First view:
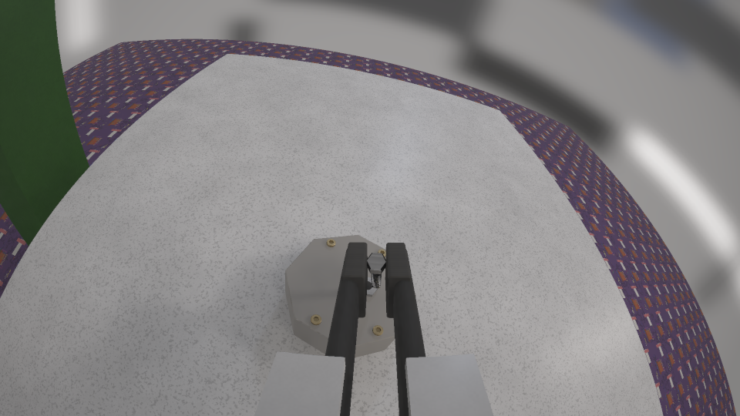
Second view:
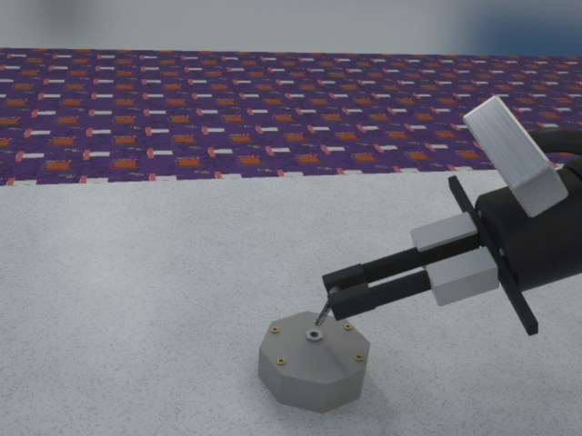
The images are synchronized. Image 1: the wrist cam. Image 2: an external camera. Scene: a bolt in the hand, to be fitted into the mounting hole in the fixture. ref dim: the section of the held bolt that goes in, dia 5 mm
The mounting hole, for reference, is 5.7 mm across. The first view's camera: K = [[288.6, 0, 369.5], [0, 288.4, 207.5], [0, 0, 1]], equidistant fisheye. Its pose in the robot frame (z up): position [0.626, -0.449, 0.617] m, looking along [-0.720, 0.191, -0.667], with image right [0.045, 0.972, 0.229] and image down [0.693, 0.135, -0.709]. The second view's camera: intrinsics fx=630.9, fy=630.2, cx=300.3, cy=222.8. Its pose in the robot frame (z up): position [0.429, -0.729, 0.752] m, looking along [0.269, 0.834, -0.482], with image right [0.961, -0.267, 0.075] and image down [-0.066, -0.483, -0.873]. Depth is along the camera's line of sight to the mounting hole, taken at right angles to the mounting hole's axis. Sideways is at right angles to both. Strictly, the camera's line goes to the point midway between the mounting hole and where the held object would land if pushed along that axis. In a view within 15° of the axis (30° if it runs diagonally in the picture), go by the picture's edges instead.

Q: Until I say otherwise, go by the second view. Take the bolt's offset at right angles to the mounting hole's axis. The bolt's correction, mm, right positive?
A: -1.5 mm

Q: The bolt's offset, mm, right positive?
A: 1.5 mm

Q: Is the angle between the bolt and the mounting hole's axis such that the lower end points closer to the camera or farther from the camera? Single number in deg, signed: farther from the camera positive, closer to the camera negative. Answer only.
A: 9

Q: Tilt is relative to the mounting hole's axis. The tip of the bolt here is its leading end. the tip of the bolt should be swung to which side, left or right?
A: right

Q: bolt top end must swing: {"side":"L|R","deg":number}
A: {"side":"L","deg":19}

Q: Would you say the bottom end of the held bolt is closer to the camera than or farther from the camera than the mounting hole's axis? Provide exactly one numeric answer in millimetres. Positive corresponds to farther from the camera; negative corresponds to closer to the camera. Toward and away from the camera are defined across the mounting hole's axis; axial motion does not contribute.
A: 4.1

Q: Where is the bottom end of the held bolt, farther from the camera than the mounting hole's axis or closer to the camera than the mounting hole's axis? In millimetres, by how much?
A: 4.1 mm farther
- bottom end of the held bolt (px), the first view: (376, 284)
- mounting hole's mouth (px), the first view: (367, 285)
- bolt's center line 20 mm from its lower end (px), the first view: (376, 272)
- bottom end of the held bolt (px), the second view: (317, 323)
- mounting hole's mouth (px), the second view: (314, 334)
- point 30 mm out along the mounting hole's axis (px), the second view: (318, 297)
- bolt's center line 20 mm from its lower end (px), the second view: (329, 304)
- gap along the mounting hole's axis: 6.0 mm
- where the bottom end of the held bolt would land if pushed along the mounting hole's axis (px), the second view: (316, 330)
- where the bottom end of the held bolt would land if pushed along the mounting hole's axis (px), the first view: (373, 290)
